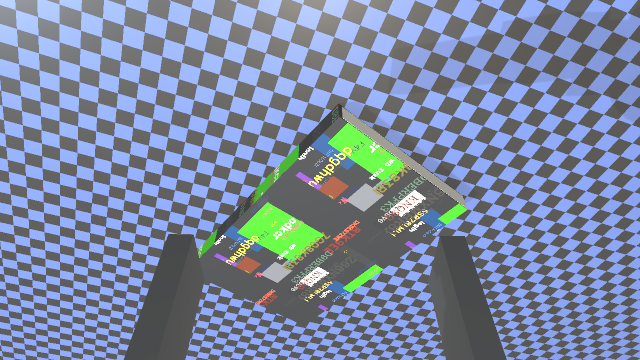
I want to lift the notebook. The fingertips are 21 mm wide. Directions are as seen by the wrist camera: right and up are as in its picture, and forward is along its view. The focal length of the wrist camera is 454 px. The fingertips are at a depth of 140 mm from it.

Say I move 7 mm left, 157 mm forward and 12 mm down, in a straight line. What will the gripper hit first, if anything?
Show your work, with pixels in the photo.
Path of the gripper's tip: [316, 255] to [307, 234]
Height above the table: 101 mm to -13 mm
After 123 mm, a finger hits the notebook at [234, 225].
Answer: The notebook

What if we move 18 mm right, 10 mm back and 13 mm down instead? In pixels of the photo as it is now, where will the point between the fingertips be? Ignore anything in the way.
[380, 305]

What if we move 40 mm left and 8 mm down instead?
[187, 282]

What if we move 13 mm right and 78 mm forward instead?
[345, 228]

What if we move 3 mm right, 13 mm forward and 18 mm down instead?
[327, 301]
